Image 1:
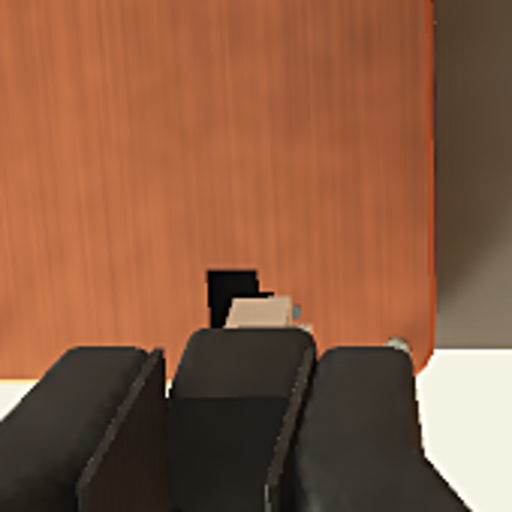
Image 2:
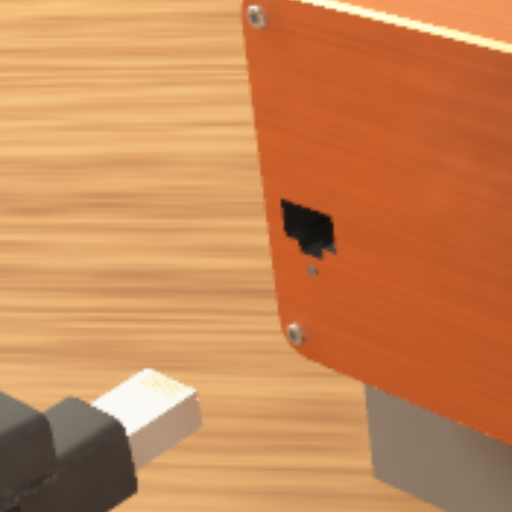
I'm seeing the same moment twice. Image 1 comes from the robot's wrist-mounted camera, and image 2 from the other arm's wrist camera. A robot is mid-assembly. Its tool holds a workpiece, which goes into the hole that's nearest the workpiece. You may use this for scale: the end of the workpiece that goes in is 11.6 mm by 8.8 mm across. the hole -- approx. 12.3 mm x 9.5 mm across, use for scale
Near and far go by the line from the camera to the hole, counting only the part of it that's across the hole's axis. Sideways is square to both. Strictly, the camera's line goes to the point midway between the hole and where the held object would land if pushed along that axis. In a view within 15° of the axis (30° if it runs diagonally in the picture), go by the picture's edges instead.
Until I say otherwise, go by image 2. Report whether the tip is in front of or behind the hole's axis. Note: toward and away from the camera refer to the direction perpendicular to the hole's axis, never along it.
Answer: in front

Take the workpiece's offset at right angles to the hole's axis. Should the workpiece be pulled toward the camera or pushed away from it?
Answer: pushed

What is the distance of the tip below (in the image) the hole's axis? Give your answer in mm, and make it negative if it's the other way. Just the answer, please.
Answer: 13

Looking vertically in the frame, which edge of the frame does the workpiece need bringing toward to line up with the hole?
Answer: The top edge

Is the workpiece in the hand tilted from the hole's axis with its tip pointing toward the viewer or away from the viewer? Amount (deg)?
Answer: 1.4° toward

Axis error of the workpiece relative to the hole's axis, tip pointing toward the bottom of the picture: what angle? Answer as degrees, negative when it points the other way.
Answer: -2.0

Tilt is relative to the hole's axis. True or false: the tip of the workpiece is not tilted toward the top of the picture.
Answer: False
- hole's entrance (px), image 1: [234, 311]
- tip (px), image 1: [265, 343]
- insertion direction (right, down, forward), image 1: [0.00, -0.37, 0.93]
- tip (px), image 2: [176, 396]
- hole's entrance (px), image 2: [308, 226]
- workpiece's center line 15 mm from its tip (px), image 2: [104, 443]
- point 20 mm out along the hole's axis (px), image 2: [223, 273]
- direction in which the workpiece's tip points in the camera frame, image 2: [0.70, -0.43, 0.57]
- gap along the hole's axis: 40 mm
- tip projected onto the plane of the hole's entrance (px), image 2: [351, 290]
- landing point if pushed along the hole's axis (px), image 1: [300, 251]
